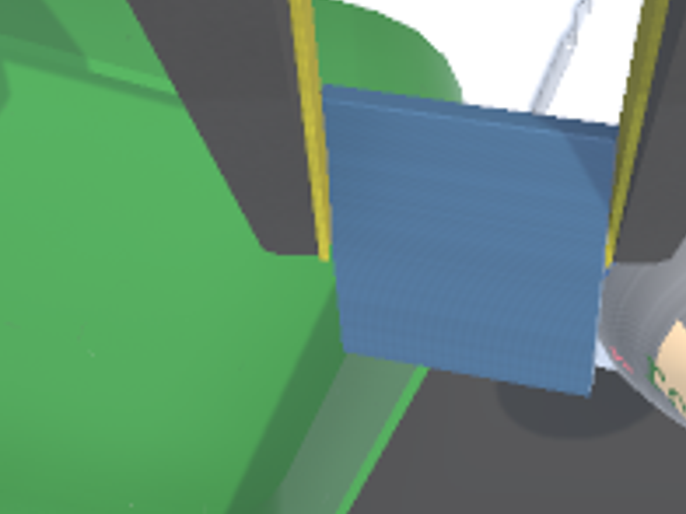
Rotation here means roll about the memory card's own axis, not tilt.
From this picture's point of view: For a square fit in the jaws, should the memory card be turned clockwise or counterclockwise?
Counterclockwise
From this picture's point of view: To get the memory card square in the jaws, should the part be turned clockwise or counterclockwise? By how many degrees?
13° counterclockwise
